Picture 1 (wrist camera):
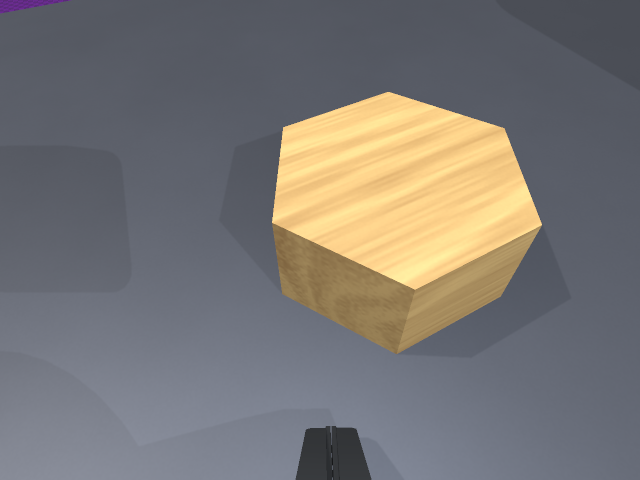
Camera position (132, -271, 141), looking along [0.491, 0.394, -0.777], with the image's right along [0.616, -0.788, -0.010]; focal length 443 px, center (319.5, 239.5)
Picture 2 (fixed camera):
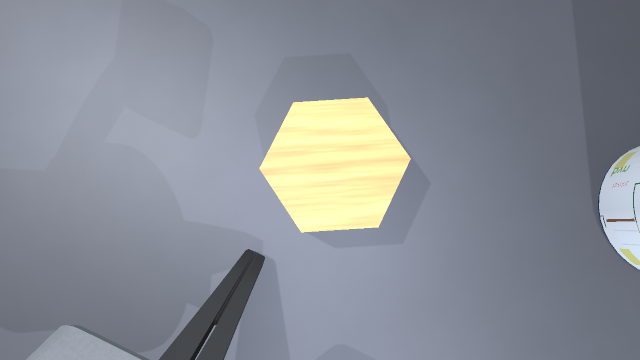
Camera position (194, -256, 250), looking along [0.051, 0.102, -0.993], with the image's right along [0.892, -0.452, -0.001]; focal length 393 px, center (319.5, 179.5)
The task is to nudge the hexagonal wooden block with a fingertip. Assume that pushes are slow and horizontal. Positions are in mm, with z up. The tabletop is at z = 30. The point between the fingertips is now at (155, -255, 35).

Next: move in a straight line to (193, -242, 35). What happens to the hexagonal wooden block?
It slides along with almost no turn.

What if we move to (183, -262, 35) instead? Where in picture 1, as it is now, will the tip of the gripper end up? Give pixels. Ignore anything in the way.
(419, 364)

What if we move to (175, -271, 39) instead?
(442, 408)
